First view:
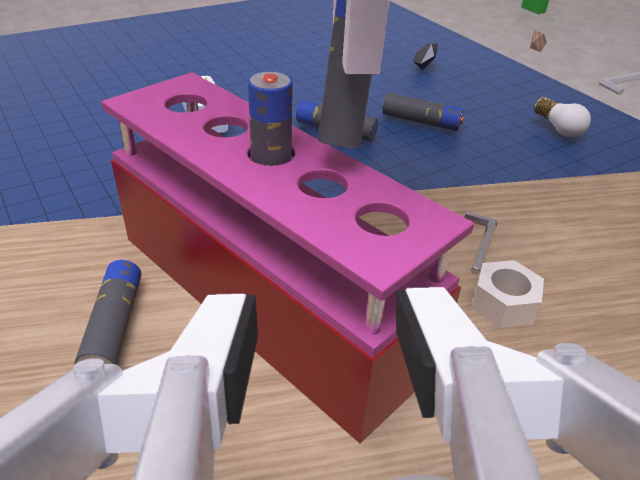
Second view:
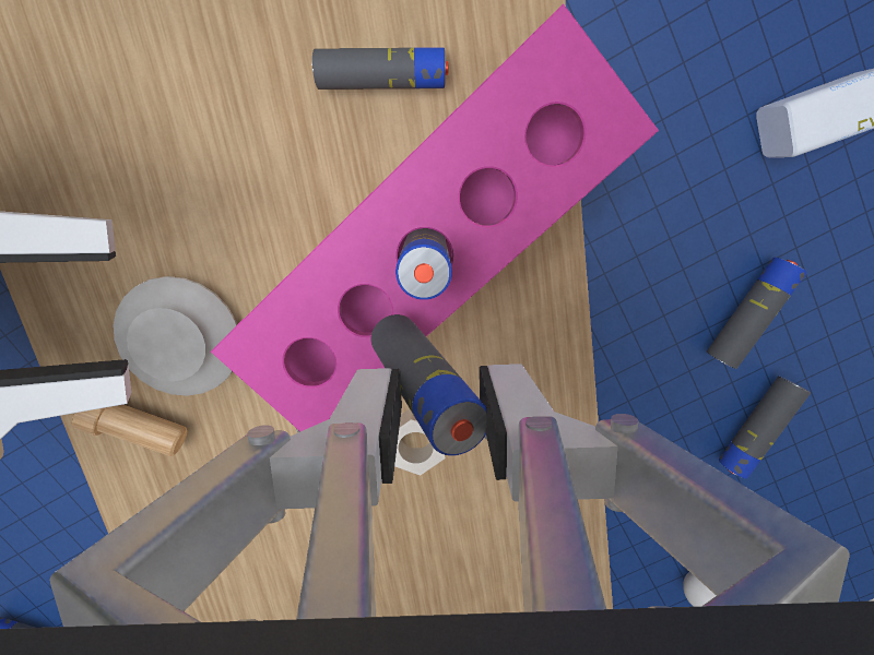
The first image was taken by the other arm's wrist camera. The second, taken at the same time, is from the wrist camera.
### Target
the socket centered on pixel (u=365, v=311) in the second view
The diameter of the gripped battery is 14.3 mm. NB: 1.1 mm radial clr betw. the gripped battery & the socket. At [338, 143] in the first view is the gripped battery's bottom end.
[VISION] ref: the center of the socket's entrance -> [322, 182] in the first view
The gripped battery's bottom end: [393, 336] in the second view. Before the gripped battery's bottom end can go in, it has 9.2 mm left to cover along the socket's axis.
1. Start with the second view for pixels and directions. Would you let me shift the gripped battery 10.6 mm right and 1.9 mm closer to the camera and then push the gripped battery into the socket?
No. That move goes the wrong way. Swing the gripped battery's rear end 21° left, pivoting on its leading end. Move the gripped battery 10.6 mm left and 1.9 mm closer to the camera. Then push it straight in.
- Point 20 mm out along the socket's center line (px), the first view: [325, 127]
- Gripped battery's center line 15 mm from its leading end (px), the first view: [345, 97]
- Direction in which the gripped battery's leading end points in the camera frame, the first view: [-0.14, 0.94, 0.32]
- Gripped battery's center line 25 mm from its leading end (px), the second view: [421, 374]
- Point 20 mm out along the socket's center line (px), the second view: [356, 330]
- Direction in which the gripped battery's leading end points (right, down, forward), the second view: [-0.35, -0.37, 0.86]
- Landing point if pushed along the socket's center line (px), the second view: [395, 327]
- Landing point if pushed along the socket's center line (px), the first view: [337, 167]
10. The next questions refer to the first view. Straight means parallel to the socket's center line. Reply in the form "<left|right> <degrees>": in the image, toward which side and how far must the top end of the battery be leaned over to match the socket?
left 5
